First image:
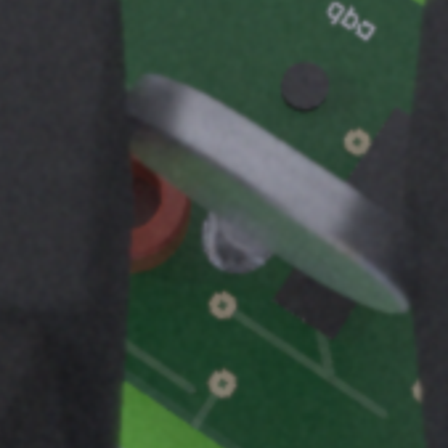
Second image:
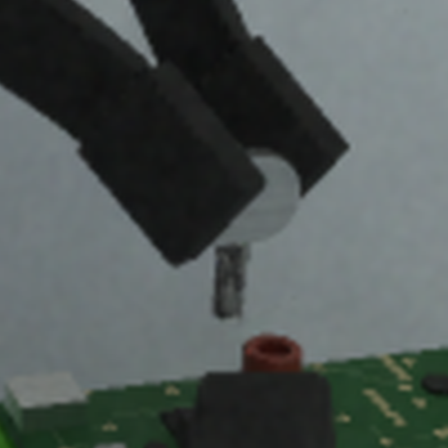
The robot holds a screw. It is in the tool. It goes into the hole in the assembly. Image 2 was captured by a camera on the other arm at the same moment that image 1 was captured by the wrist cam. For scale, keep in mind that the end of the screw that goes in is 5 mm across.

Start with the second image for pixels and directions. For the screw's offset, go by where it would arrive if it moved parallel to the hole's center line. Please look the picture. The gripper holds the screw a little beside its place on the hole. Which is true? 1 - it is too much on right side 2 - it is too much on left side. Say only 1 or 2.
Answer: 2

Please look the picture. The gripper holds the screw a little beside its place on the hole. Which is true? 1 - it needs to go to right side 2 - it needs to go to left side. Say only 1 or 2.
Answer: 1

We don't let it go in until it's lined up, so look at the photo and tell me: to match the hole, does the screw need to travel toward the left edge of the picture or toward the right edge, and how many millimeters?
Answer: Toward the right edge, 7.5 mm

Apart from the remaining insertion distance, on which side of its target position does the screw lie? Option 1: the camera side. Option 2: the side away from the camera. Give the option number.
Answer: 1

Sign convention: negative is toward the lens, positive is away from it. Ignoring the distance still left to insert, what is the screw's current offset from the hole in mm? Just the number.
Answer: -4.8

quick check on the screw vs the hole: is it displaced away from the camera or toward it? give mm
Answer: toward the camera, 4.8 mm

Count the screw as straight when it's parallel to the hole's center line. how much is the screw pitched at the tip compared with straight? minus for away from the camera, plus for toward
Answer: -3°
